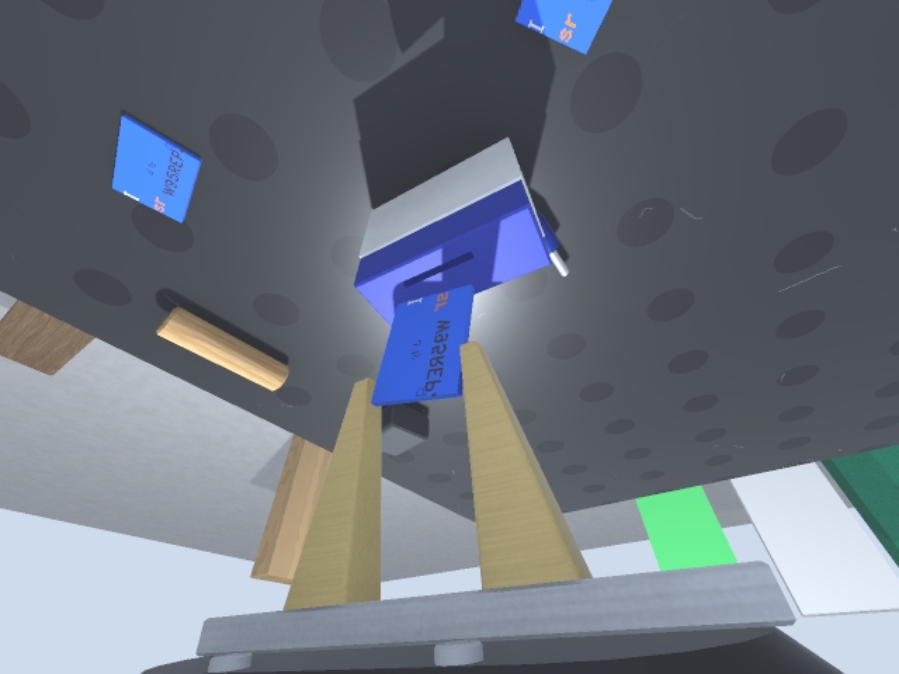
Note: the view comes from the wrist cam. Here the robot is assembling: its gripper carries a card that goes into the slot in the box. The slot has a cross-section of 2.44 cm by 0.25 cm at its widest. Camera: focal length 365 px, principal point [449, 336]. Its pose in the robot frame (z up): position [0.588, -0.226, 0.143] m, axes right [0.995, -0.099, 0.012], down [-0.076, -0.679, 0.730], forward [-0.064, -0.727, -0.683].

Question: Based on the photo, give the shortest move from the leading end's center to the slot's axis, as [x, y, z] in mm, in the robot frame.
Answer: [0.5, -1.2, 0.0]

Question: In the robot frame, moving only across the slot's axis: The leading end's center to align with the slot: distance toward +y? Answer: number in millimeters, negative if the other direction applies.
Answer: -1.2

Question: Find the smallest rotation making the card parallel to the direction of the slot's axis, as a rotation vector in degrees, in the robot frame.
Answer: [-7, 9, 0]

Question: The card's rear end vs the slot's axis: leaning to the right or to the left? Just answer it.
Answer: Left

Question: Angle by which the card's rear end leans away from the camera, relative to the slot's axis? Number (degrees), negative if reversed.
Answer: +8

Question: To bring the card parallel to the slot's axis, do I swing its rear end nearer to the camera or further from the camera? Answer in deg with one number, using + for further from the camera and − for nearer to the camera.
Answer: -8

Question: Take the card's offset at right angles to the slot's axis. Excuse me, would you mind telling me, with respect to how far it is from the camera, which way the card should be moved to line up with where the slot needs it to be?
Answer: Farther from the camera

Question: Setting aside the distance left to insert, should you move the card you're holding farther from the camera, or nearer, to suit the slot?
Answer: Farther
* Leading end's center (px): [434, 296]
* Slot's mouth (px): [437, 270]
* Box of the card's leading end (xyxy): [397, 283, 474, 308]
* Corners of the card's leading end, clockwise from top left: [397, 303], [471, 283], [474, 288], [401, 308]
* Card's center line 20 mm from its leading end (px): [422, 356]
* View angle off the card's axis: 49 degrees
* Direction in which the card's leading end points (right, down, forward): [0.13, -0.81, 0.57]

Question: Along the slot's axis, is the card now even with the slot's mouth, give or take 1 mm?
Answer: No
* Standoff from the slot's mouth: 13.9 mm
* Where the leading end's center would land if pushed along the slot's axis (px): [435, 267]
